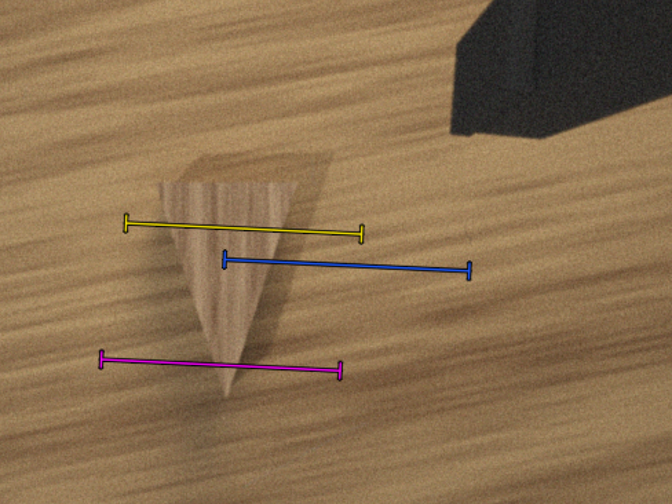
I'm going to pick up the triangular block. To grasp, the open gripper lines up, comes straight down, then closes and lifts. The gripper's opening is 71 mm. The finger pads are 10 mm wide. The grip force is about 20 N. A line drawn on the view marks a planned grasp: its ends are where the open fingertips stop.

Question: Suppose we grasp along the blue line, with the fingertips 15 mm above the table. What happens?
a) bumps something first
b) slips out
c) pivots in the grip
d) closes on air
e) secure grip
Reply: a
